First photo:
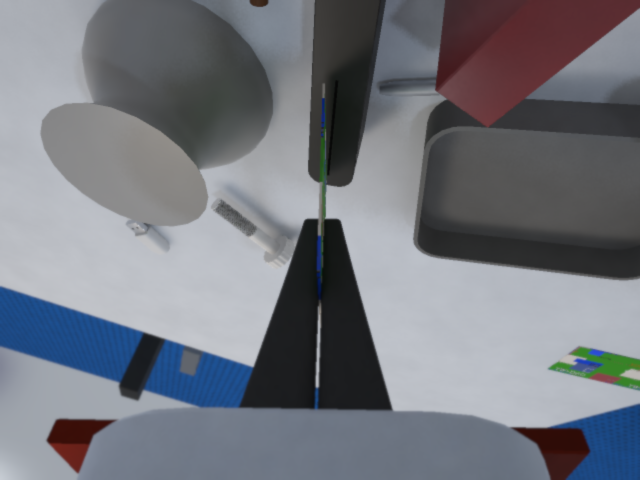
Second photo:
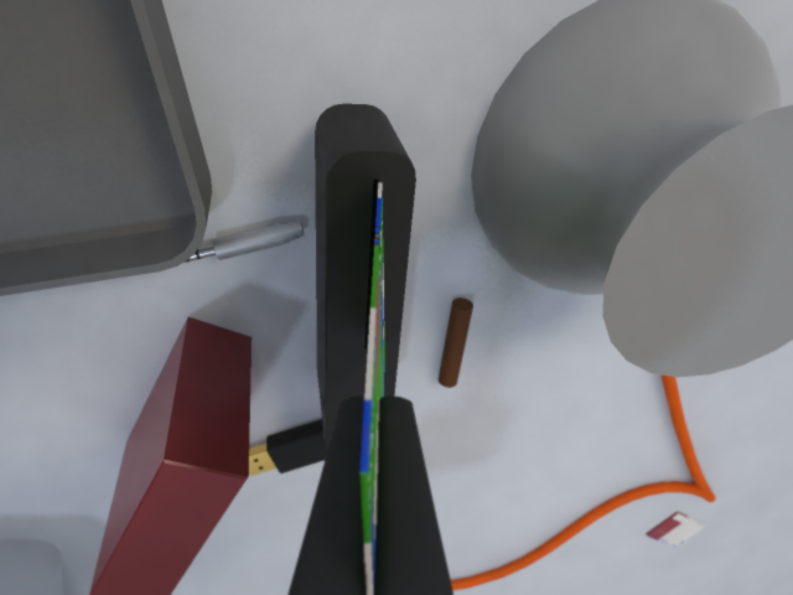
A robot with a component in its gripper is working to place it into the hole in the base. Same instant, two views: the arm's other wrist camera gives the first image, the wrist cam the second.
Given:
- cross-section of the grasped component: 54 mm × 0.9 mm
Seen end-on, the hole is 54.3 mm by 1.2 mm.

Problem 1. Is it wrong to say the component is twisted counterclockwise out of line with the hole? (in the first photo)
No
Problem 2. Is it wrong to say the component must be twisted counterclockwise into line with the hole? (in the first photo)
Yes
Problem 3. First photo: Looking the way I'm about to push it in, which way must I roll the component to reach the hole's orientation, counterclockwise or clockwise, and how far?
Clockwise, 4°.
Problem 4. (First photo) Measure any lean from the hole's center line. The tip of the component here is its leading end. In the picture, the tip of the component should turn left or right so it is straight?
right
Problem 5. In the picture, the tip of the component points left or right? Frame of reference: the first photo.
left
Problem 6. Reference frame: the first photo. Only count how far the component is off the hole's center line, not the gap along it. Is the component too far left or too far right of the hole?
left
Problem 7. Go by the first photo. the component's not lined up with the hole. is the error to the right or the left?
to the left
